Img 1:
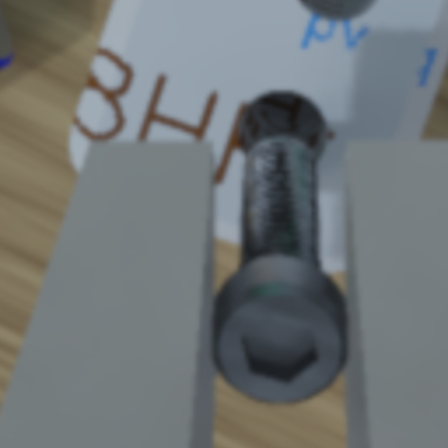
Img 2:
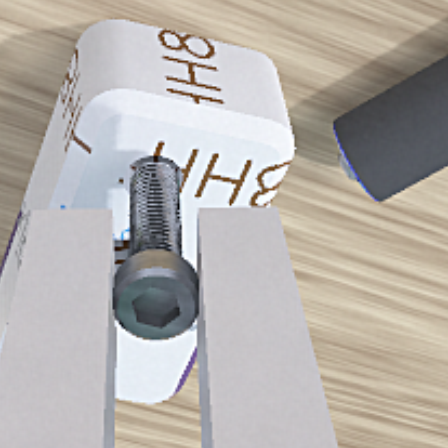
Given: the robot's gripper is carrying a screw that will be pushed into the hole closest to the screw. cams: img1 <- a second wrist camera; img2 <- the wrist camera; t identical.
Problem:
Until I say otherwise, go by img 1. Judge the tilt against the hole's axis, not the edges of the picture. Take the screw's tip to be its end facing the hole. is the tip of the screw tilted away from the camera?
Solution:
no
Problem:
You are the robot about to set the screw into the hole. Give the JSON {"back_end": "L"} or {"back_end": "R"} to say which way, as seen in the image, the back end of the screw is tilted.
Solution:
{"back_end": "R"}
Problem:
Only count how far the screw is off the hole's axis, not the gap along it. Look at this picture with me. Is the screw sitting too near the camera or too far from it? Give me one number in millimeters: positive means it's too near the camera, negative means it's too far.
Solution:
-2 mm
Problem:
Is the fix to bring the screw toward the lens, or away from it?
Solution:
Toward the lens, 2 mm.
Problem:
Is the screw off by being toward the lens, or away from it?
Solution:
Away from the lens, 2 mm.
